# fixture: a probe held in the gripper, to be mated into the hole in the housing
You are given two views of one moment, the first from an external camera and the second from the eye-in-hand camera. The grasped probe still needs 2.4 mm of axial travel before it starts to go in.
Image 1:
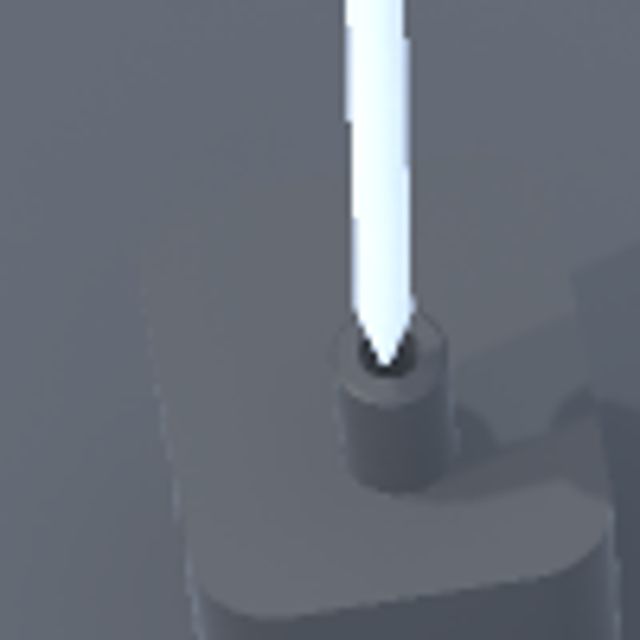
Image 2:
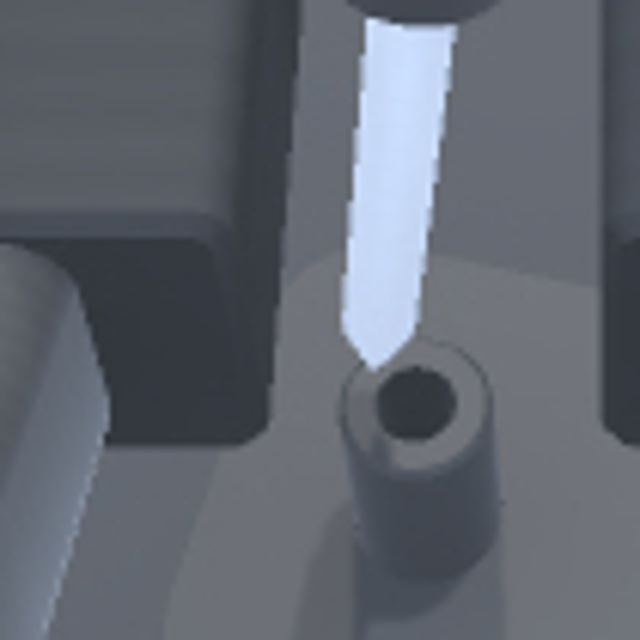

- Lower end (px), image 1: [385, 362]
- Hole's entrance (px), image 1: [389, 351]
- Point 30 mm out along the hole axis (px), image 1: [363, 110]
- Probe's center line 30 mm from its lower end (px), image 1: [377, 66]
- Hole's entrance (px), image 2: [415, 404]
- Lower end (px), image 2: [374, 364]
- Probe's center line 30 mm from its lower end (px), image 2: [405, 75]
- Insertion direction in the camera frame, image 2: [0.01, 0.66, 0.75]
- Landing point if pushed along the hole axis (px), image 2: [377, 387]
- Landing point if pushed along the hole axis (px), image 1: [387, 380]
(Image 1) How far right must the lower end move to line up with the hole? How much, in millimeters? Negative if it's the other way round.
0
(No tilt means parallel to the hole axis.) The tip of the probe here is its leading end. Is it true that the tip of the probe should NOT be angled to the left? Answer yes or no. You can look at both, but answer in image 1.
yes
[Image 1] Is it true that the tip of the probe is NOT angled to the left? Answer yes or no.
no
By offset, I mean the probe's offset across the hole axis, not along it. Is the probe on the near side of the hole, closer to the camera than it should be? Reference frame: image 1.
Yes
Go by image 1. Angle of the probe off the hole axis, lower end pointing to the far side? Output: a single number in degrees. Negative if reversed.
-8
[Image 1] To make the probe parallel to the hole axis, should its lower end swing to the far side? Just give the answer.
Yes
